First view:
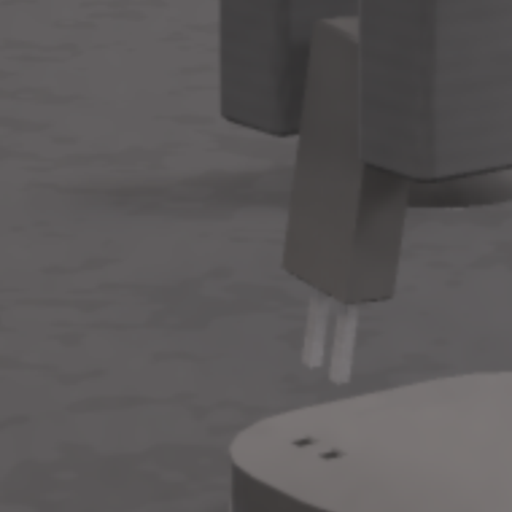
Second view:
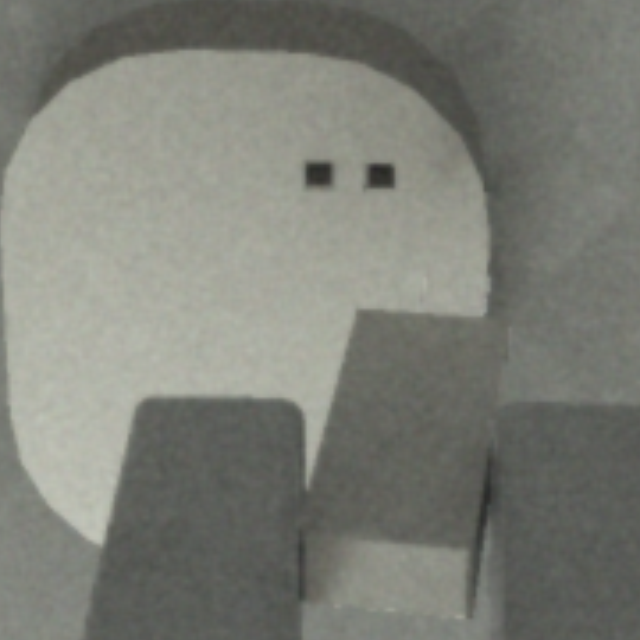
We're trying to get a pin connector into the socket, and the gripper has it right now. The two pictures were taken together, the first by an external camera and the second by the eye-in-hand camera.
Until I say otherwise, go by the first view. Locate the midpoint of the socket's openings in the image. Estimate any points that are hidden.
(316, 447)

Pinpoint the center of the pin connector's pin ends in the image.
(325, 372)

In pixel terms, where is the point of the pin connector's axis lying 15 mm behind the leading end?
(350, 182)

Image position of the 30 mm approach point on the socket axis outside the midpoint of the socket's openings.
(318, 45)

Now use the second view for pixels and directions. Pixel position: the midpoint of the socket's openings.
(349, 177)

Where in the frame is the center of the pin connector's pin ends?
(447, 281)

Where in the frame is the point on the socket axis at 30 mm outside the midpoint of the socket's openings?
(327, 453)

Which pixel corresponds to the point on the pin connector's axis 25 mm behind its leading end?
(388, 555)

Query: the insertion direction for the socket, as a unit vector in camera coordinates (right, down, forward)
[0.12, -0.48, 0.87]

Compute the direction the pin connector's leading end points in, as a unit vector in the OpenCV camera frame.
[0.23, -0.54, 0.81]

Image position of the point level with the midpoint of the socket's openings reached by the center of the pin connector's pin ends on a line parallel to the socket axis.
(446, 254)

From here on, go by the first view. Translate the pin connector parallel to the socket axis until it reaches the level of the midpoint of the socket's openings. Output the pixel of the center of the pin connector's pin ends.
(324, 415)

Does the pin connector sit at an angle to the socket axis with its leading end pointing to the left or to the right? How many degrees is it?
Left, 7 degrees

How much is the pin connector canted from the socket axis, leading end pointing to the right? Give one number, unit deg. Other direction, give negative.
-7

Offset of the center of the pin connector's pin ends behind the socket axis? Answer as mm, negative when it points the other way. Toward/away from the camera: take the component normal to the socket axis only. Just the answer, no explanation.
7.3

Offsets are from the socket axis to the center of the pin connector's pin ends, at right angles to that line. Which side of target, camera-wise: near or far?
Far.

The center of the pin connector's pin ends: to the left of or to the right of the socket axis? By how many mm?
Right, 0.6 mm

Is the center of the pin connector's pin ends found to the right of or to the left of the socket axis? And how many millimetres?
Right, 0.6 mm

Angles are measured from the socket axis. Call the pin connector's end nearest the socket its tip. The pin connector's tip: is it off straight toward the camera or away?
Away, by 3°.

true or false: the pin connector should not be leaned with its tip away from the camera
true
